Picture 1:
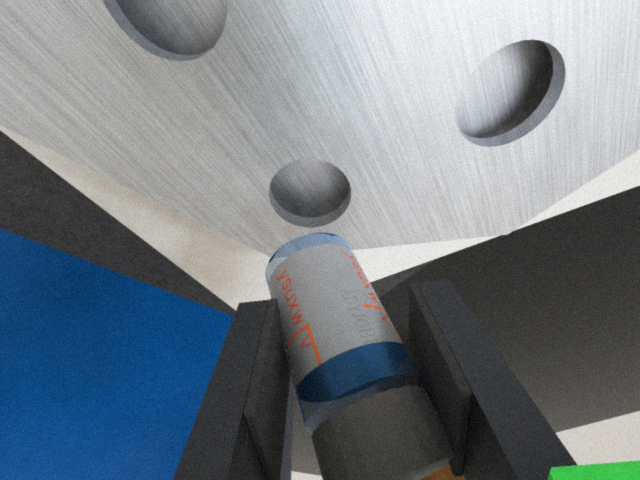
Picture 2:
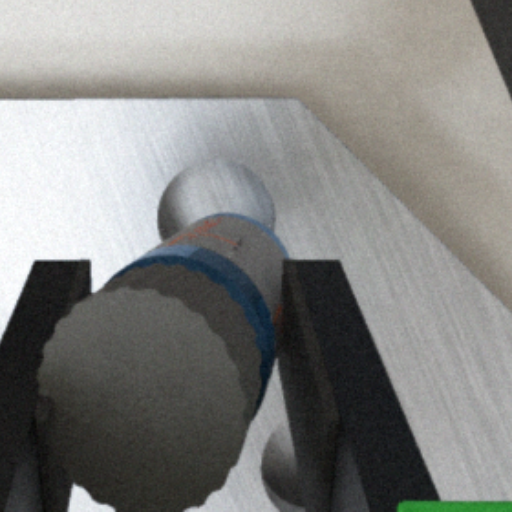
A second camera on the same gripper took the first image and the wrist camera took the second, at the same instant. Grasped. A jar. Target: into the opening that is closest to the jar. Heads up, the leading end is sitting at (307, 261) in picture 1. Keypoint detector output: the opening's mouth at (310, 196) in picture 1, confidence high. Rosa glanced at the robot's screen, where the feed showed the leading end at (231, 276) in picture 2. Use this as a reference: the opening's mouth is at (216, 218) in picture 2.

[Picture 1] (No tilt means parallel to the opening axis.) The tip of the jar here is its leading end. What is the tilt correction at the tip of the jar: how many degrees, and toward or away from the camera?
2° away from the camera
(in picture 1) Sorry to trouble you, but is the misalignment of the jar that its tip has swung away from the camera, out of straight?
No
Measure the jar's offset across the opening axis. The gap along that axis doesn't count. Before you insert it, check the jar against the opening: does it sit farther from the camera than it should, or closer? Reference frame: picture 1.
Closer
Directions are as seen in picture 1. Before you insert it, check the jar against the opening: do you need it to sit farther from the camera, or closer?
Farther
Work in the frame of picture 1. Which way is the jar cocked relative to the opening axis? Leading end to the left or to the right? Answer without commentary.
left
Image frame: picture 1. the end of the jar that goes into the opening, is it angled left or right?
left
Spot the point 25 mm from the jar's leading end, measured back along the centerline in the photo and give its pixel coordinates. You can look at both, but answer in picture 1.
(336, 334)
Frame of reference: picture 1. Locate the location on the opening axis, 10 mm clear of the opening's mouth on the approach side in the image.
(309, 211)
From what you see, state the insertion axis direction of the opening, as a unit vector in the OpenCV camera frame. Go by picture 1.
[-0.02, -0.69, 0.73]
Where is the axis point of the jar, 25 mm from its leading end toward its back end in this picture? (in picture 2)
(202, 314)
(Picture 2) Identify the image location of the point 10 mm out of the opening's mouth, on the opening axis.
(219, 228)
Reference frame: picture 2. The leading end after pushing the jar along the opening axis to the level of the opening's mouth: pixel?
(216, 230)
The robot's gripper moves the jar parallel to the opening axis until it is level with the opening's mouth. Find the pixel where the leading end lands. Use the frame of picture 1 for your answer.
(308, 189)
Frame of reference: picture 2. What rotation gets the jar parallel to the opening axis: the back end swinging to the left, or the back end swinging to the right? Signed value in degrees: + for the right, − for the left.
17
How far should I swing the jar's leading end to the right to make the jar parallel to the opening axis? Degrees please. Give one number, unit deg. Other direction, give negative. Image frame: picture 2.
-17
